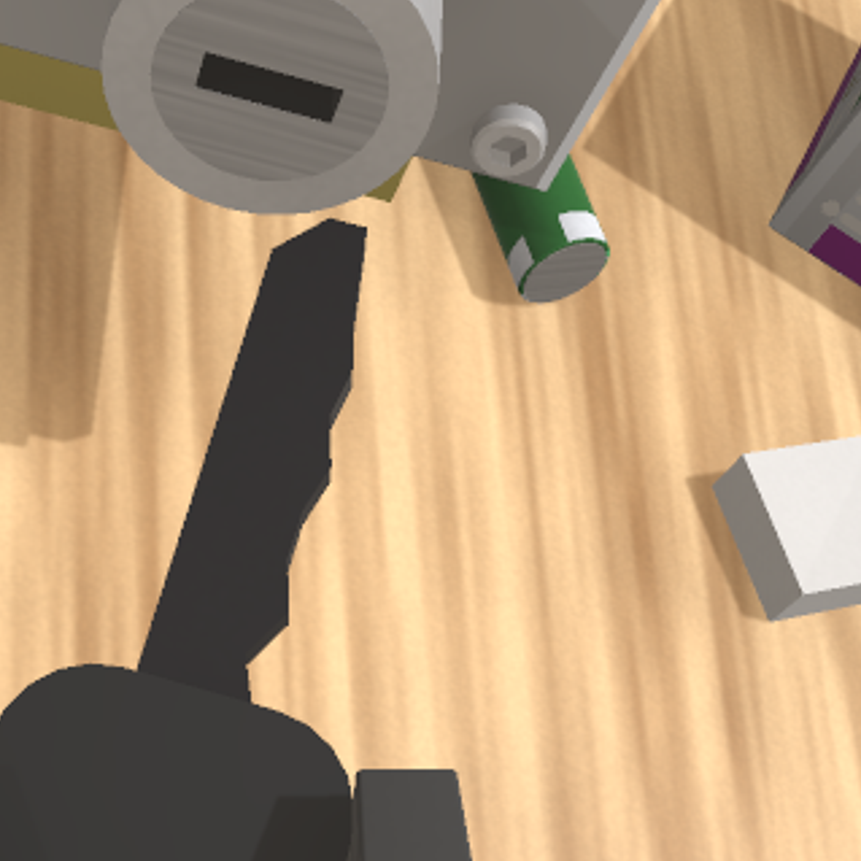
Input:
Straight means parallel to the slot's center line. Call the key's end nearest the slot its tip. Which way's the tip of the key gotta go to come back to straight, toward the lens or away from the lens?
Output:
Away
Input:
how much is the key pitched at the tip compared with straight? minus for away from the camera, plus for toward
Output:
+11°
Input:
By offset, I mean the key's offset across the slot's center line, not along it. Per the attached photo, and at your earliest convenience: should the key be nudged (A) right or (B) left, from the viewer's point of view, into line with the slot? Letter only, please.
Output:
B
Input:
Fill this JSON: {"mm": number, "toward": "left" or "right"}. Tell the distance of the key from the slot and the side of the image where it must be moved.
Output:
{"mm": 5.5, "toward": "left"}
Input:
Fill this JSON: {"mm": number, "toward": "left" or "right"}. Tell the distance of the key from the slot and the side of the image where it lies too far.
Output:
{"mm": 5.5, "toward": "right"}
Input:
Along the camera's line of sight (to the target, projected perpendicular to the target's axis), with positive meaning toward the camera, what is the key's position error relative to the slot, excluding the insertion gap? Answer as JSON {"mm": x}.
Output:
{"mm": -7.8}
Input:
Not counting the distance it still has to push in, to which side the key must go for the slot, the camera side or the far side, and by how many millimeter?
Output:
To the camera side, 7.8 mm.
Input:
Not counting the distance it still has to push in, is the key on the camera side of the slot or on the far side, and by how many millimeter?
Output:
On the far side, 7.8 mm.
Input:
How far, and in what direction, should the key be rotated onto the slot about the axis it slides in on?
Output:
15 degrees clockwise
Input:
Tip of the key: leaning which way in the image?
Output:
Right
